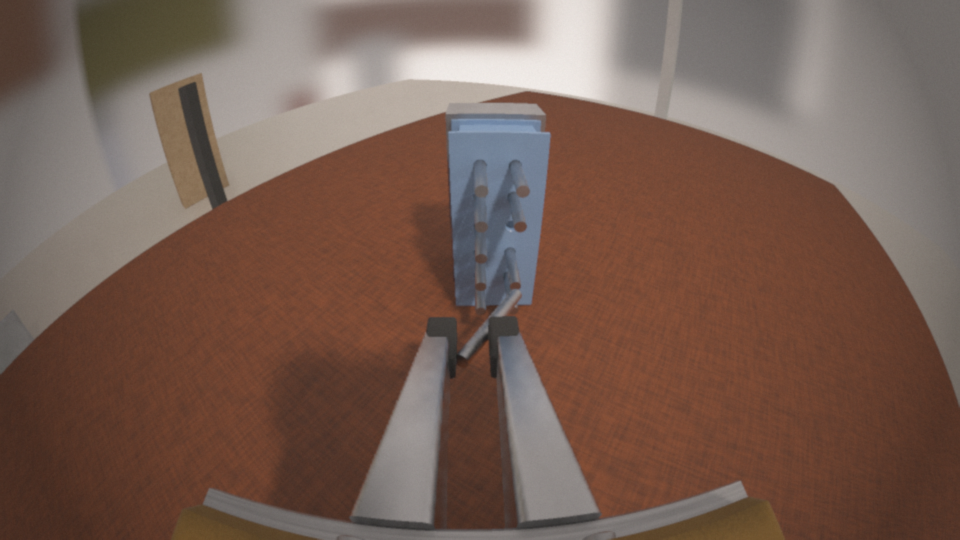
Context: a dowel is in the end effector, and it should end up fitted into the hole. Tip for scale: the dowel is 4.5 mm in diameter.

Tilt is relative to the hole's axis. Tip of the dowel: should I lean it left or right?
Left.
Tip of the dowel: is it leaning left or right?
Right.
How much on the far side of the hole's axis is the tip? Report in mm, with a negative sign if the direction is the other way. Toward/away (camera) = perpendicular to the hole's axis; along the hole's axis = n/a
10.7
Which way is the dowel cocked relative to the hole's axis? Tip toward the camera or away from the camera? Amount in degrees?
19° away
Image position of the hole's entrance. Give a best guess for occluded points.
[511, 225]
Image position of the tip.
[516, 294]
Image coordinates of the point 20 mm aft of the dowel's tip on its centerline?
[494, 321]
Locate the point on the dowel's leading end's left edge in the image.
[510, 294]
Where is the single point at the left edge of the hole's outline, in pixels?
[506, 226]
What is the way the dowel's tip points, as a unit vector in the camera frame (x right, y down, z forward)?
[0.44, -0.37, 0.82]
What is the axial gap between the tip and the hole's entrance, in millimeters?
30.4
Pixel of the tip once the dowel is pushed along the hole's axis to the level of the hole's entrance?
[508, 247]
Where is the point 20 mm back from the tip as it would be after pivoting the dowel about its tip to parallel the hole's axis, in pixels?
[522, 335]
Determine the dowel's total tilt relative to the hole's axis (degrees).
30
